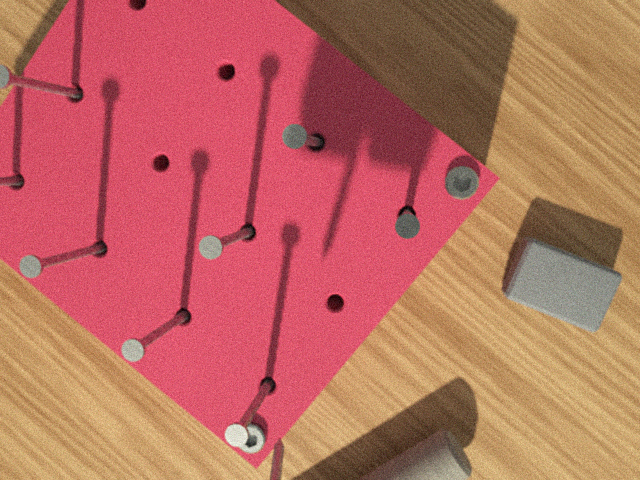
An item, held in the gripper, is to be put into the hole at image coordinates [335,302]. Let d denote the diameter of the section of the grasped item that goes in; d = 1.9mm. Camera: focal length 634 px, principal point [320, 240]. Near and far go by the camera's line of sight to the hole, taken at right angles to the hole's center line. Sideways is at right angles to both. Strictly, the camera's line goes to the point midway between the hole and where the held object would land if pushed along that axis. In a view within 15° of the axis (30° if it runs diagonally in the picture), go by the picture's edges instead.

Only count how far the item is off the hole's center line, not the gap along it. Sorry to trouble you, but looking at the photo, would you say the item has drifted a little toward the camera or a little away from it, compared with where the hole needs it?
away

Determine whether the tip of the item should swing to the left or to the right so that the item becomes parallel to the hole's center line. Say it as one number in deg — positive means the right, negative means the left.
10

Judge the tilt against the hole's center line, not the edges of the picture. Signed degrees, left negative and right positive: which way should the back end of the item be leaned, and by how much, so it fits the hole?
-10°

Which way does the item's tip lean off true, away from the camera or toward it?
Toward

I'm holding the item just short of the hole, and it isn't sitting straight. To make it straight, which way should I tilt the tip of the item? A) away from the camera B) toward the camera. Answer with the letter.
A
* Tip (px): [280, 438]
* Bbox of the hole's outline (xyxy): [326, 294, 343, 311]
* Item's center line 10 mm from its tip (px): [276, 470]
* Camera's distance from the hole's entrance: 13.7 cm
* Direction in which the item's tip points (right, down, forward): [0.00, -0.23, 0.97]

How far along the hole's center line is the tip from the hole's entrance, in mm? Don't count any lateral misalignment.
Can't tell exactly when looking along the axis: about 16 to 31 mm. A look from the side would help.
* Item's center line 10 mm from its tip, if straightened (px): [268, 463]
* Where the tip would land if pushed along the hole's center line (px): [300, 393]
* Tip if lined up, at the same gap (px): [321, 330]
